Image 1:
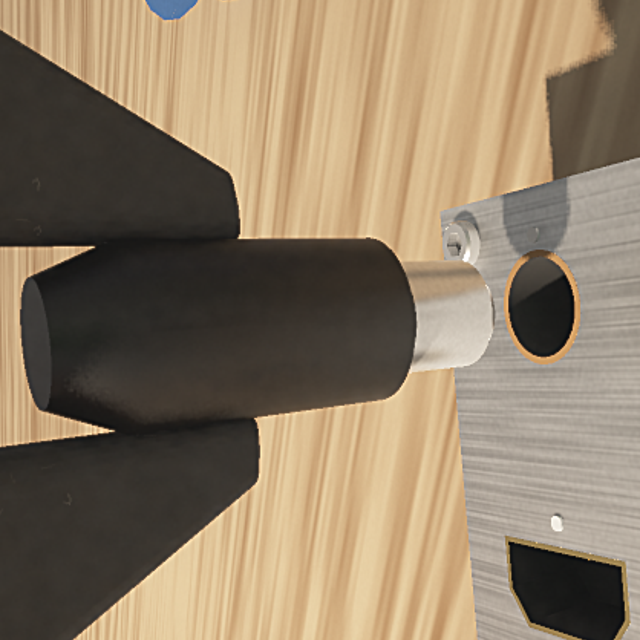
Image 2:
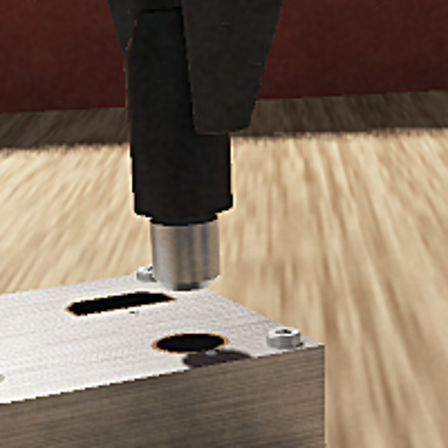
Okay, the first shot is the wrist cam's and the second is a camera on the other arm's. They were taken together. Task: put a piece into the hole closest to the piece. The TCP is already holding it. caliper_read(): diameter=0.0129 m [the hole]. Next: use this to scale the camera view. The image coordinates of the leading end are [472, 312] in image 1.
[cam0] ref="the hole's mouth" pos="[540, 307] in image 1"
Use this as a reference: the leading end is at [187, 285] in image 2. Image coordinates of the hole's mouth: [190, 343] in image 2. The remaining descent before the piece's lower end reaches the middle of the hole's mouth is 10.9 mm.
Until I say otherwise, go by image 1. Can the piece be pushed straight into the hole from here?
Yes. It's lined up and straight, so guide it straight in.
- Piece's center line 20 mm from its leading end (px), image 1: [321, 323]
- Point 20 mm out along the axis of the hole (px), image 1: [408, 317]
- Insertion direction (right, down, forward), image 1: [0.78, -0.09, 0.62]
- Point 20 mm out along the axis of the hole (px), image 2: [184, 235]
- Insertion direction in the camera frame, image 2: [0.06, 0.90, 0.43]
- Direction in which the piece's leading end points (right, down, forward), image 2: [0.06, 0.90, 0.43]
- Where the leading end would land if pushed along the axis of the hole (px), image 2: [190, 343]
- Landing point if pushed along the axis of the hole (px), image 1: [540, 307]
